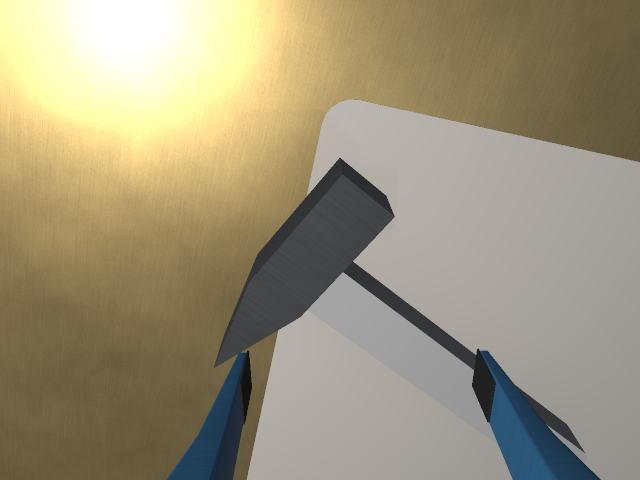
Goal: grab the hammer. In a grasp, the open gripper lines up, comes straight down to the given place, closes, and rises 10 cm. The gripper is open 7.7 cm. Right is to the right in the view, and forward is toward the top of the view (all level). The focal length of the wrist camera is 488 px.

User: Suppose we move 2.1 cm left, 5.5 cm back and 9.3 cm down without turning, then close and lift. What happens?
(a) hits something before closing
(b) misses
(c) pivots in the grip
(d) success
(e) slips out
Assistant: a
